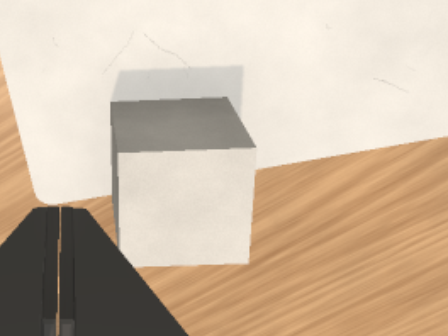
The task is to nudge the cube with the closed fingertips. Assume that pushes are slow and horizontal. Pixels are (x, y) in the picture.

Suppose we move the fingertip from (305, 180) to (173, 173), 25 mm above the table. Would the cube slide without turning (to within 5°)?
Yes.
